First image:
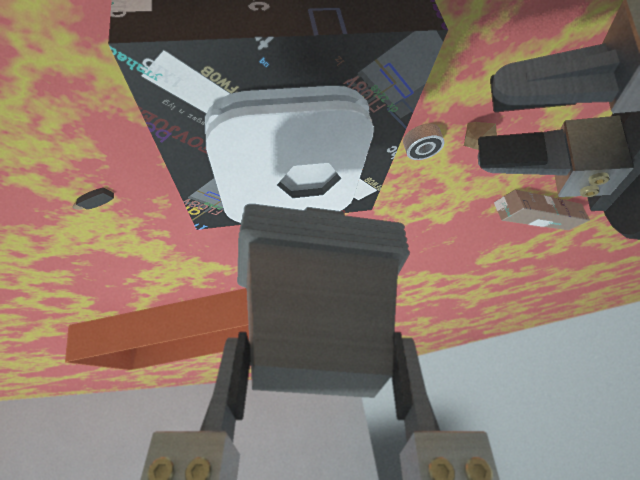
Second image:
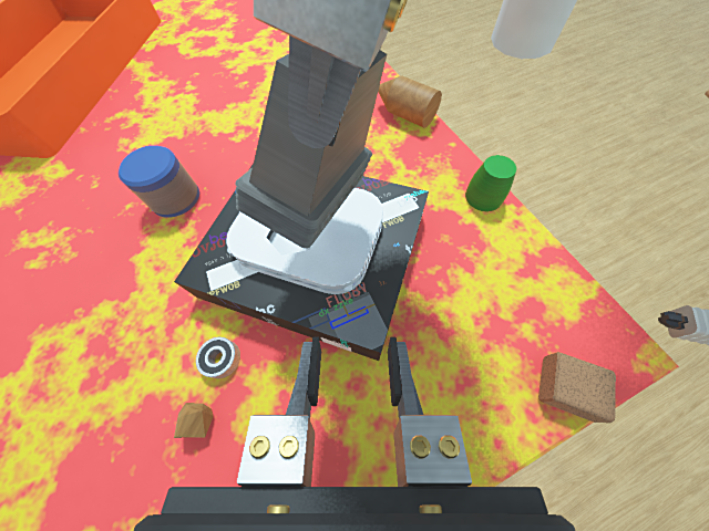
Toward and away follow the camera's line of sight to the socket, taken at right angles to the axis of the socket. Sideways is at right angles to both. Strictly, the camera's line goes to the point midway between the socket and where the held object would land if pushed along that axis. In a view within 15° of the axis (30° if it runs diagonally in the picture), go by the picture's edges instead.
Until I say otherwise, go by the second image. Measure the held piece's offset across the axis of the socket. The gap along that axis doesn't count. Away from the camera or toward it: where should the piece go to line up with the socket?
Away from it

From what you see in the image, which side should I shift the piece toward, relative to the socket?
The left

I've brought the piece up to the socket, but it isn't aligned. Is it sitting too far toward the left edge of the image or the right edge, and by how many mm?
The right edge, 11.2 mm

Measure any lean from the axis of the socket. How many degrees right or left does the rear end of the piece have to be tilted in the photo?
19.9° left.

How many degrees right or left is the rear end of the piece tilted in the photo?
19.9° right.

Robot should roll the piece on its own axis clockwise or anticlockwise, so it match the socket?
anticlockwise
